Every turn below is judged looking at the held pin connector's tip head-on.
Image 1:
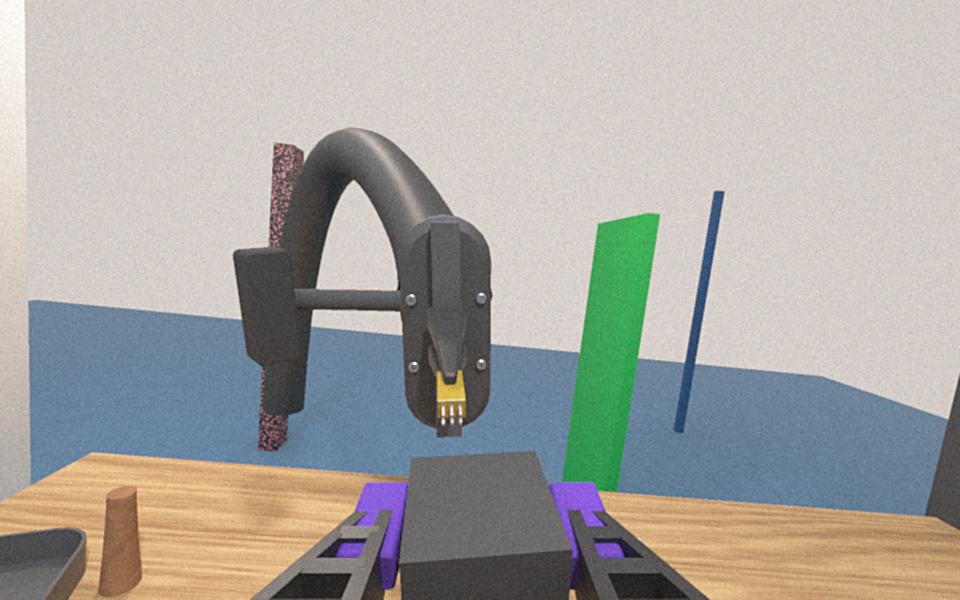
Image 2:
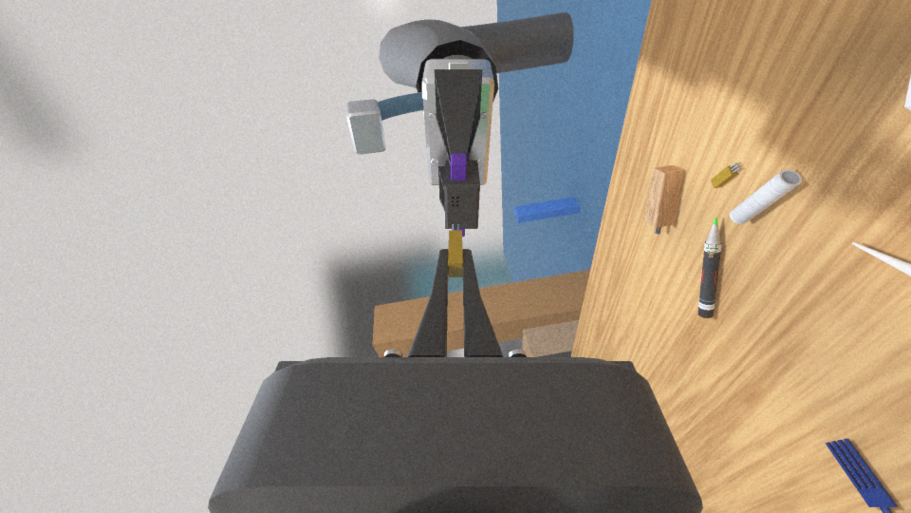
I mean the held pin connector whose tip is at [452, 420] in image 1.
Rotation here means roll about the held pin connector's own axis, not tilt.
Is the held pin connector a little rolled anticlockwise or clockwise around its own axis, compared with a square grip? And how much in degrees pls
0 deg
